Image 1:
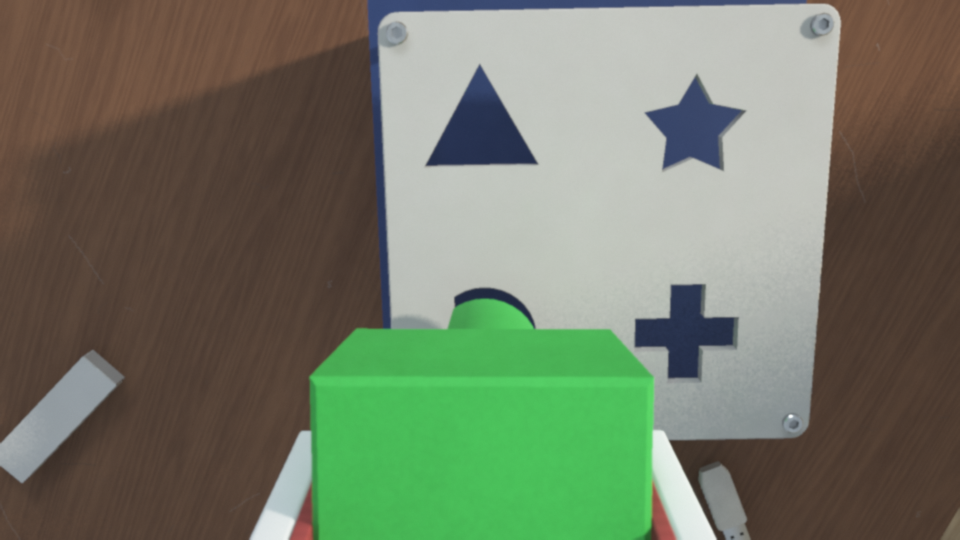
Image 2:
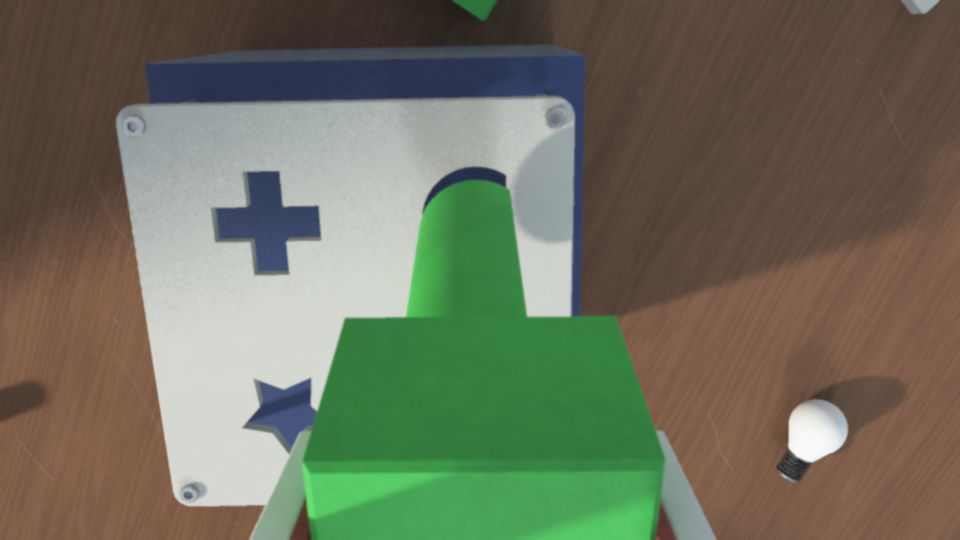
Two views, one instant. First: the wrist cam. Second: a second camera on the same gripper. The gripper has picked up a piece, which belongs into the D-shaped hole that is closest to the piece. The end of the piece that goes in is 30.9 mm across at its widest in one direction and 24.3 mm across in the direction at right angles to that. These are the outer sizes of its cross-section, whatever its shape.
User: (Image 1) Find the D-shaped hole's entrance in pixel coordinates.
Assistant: (484, 337)
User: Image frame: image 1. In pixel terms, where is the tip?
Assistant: (484, 353)
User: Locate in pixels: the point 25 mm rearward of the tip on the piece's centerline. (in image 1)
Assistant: (484, 372)
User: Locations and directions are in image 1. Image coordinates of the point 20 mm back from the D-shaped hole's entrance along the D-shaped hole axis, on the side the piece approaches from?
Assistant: (485, 360)
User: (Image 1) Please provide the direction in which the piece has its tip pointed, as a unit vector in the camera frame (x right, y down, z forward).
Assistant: [0.01, -0.09, 1.00]
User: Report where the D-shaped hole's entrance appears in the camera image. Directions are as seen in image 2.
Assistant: (476, 220)
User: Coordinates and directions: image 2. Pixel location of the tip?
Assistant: (476, 233)
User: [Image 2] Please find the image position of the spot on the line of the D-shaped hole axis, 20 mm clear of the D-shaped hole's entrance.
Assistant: (476, 238)
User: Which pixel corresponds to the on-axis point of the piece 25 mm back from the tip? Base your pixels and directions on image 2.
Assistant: (477, 273)
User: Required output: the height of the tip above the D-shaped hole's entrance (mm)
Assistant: 14.3
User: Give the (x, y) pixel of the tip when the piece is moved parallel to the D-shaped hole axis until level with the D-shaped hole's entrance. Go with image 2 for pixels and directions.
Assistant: (476, 220)
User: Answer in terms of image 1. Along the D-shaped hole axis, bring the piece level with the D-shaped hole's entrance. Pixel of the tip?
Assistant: (484, 337)
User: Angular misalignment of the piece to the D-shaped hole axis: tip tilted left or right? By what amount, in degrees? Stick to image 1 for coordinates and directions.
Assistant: 0°
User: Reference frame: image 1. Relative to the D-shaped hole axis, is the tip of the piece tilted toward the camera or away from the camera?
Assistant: Away
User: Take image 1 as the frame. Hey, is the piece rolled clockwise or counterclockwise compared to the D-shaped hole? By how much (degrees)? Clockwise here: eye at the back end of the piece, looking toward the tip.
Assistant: 1° clockwise
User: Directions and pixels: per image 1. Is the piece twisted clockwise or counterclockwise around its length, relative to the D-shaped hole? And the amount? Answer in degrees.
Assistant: 1° clockwise
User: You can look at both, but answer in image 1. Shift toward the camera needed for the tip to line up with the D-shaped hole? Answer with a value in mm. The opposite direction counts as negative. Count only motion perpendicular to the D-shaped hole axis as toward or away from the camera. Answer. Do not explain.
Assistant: -0.2
